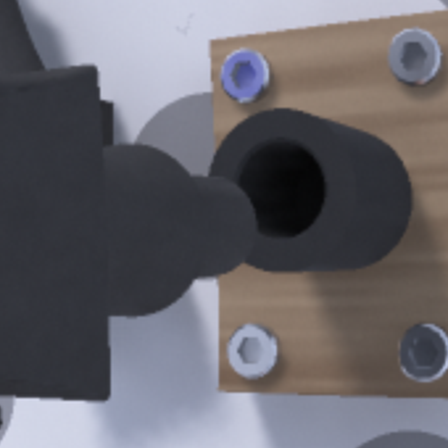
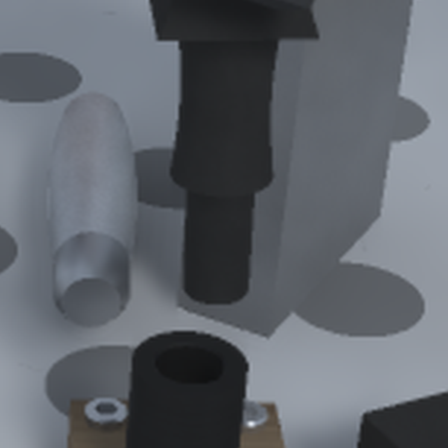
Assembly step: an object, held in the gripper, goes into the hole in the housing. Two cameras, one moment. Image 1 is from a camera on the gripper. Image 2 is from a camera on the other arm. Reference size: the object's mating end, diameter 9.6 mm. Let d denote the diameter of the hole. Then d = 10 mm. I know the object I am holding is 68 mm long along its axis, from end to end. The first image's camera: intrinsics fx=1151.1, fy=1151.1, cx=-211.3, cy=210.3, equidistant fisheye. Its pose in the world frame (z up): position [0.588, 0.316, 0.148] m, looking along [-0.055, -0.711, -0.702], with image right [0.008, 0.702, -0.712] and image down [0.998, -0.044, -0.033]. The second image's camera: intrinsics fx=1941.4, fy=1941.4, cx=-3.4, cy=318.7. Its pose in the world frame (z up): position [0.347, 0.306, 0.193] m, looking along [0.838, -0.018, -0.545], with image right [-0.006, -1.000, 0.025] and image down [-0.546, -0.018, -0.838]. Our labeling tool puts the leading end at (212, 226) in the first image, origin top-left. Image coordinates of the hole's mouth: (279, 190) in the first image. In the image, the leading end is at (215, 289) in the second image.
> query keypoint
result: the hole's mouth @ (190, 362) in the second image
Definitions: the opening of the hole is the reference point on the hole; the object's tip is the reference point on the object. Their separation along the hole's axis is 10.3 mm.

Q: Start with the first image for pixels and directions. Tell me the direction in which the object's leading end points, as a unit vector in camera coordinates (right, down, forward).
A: [0.69, -0.01, 0.73]
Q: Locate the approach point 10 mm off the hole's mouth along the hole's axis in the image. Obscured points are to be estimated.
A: (242, 185)
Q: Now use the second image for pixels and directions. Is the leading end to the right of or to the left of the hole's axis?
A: right
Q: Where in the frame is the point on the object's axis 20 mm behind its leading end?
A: (222, 164)
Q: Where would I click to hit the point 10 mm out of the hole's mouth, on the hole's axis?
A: (195, 305)
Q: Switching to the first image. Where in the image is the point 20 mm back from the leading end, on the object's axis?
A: (121, 230)
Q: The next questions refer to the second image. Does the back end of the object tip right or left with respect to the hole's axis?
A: left
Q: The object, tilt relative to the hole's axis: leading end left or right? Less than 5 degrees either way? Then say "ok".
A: ok
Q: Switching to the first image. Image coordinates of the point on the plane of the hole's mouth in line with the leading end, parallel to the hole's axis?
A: (252, 228)
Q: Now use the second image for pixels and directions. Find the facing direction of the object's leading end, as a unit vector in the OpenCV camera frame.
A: [0.01, 0.86, 0.51]
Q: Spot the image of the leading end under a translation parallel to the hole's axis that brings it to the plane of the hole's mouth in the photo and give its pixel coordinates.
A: (209, 348)
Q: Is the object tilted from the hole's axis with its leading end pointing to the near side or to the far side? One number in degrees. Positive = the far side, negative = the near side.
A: -2
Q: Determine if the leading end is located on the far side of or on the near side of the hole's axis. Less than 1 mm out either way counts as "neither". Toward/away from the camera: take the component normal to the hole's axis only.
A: far side
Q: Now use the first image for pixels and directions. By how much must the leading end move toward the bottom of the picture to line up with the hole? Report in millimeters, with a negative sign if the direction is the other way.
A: -4
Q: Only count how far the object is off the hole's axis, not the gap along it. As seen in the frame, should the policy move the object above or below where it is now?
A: Above
